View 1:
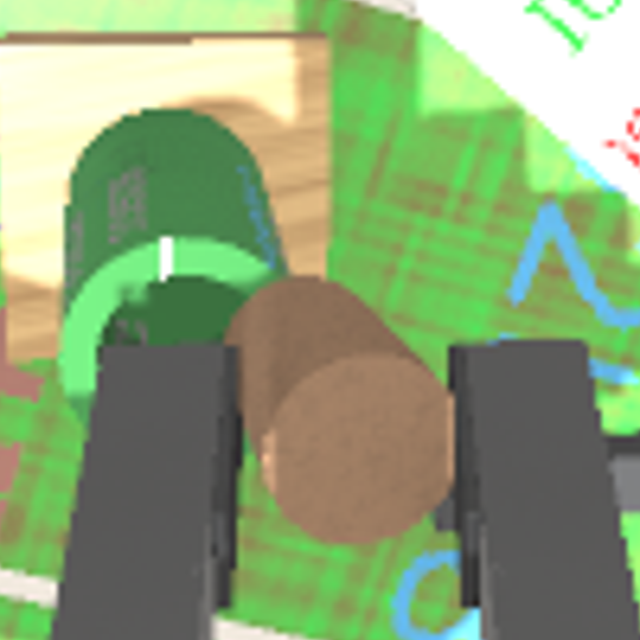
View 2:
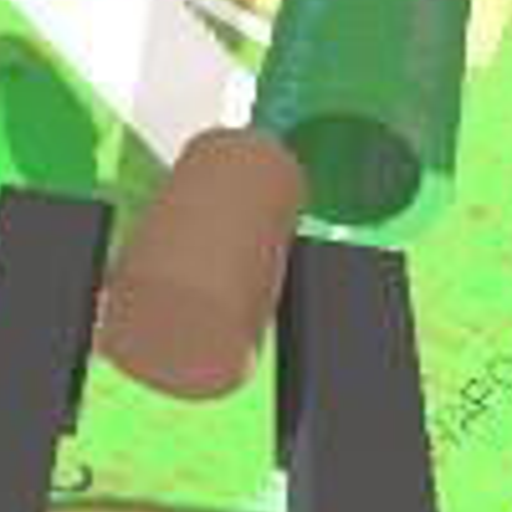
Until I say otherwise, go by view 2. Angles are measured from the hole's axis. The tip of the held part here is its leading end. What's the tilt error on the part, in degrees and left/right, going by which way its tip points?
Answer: 7° right

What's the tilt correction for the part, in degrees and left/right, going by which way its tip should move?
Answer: 7° left

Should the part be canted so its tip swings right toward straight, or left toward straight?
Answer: Left

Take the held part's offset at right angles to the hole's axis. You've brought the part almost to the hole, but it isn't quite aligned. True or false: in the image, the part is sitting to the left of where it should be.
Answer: True

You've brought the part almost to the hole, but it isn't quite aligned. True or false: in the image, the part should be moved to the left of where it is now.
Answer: False

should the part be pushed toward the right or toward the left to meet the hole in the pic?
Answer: toward the right
